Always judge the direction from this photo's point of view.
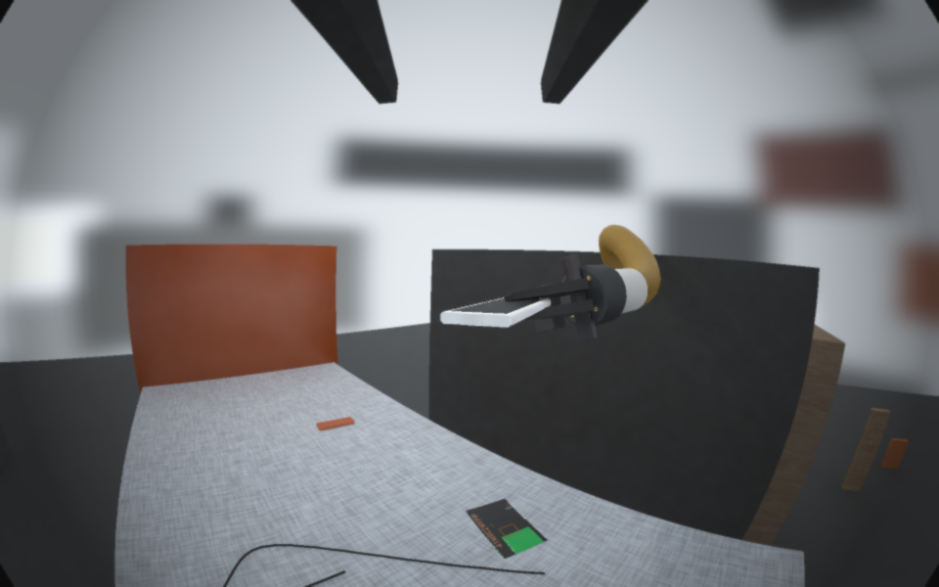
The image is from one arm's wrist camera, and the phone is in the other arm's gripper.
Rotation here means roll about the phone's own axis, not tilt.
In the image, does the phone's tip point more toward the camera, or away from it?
toward
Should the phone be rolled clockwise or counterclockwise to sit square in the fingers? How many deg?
counterclockwise, 15°
